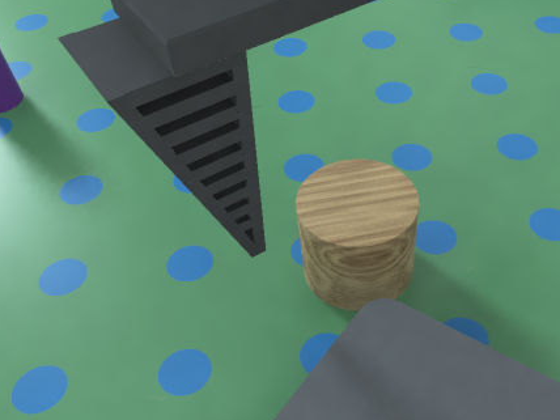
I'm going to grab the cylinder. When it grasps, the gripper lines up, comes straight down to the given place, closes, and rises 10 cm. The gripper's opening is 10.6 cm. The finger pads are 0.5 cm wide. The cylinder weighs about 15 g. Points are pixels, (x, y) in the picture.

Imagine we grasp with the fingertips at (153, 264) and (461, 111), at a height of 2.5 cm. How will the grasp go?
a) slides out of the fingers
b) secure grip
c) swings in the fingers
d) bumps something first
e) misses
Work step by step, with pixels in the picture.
Way in: clear.
The fingers overlap it by 0.3 cm from their tips.
They meet a corner or a slope.
That's too steep for friction to hold.
Answer: a
